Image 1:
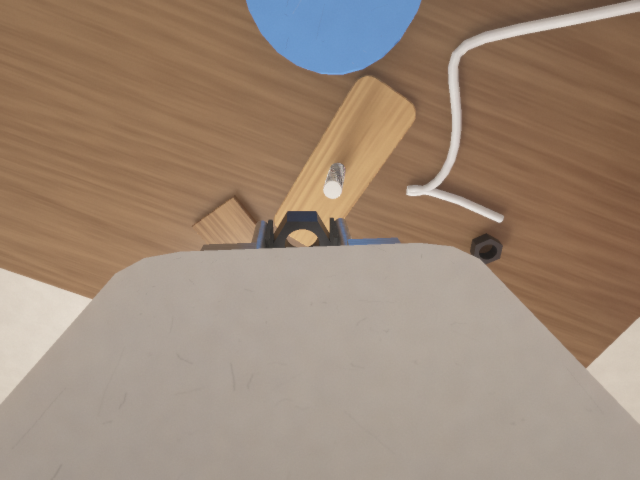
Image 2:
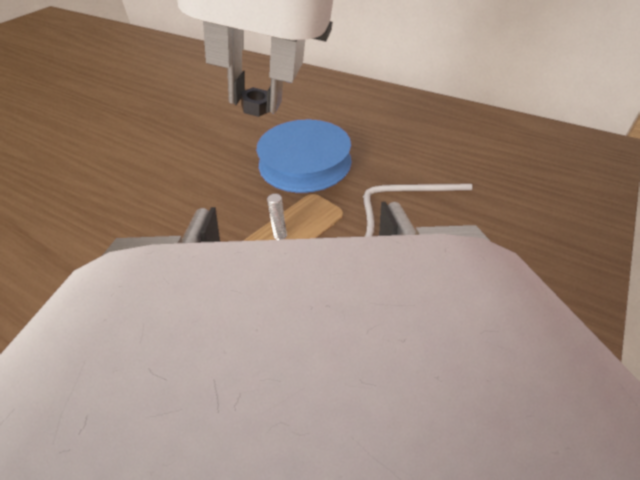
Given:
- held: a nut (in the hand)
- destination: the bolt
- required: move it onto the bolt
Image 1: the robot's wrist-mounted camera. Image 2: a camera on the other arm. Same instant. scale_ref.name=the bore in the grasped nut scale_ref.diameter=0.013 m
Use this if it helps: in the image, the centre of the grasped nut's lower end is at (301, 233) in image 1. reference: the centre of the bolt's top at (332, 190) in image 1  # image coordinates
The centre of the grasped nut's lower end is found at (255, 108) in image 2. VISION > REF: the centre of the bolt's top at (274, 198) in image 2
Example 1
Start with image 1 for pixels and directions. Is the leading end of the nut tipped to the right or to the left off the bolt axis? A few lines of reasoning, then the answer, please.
Leading end at (301, 233)
10 mm back along its center line: (302, 245)
If it were straight, that would be at (297, 244)
The difference has a component of 4.6 px to the right
At about 2.7 px/mm, that's 4.6 / 2.7 = 1.7 mm
Its rear end leans asin(1.7 / 10) = 10° that way, so its leading end points to the left
Answer: Left
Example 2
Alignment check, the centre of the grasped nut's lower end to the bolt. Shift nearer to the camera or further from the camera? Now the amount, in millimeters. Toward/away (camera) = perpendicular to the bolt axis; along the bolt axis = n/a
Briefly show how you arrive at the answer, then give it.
Image 1: leading end at (301, 233), bolt at (332, 190)
Image 2: leading end at (255, 108), bolt at (274, 198)
Let g be the gap along the axis, d the offset away from image 1's camera, and s the offset to the right in image 1
s ≈ -7.9 mm
In image 1 it looks 19.4 mm out along the axis: 0.32 g + 0.95 d + 0.06 s = 19.4
In image 2 it looks 64.8 mm out along the axis: 0.76 g - 0.51 d - 0.4 s = 64.8
Solving: g = 77.6 mm, d = -5.2 mm
Answer: 5.2 mm further
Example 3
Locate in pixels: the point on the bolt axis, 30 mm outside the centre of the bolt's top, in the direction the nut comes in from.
(328, 207)
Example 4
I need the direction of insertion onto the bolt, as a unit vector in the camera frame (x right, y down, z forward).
[0.11, -0.44, 0.89]
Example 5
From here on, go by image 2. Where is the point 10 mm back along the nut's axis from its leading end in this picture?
(256, 95)
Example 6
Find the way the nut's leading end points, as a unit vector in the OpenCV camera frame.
[-0.13, 0.66, 0.74]
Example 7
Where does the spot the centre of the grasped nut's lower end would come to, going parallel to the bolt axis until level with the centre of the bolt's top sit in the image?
(269, 191)
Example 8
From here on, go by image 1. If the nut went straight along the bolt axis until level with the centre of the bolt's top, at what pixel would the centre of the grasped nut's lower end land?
(322, 178)
